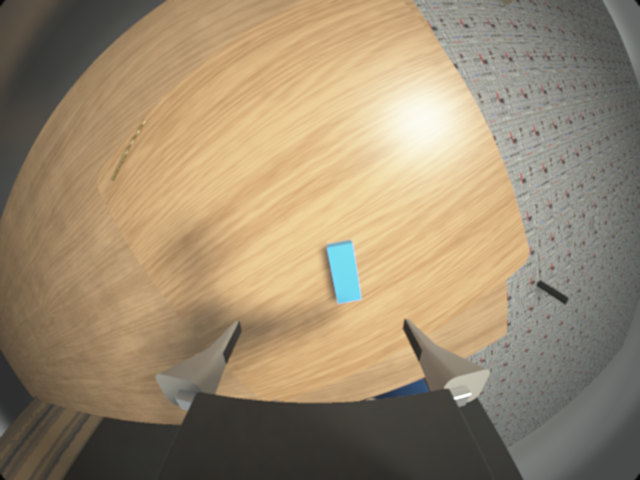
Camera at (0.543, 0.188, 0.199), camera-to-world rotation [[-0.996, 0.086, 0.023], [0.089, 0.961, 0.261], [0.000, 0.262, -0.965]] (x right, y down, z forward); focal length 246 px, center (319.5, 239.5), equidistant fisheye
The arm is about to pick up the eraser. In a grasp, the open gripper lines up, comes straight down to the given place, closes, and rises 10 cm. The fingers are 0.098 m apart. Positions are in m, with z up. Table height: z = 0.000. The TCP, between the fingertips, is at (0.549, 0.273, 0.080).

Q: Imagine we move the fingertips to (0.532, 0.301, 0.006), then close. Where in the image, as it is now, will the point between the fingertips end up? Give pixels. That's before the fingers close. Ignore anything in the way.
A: (343, 303)

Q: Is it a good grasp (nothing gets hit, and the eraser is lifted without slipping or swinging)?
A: No

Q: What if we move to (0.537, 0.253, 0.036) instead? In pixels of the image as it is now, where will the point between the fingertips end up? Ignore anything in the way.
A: (335, 267)

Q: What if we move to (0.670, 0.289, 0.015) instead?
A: (195, 303)

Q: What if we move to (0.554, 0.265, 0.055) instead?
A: (313, 296)

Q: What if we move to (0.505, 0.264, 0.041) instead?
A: (382, 279)

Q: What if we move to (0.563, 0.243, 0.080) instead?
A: (291, 284)

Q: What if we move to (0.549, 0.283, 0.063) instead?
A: (323, 325)

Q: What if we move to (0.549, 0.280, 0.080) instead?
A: (323, 336)

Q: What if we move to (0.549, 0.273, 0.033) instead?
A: (321, 292)
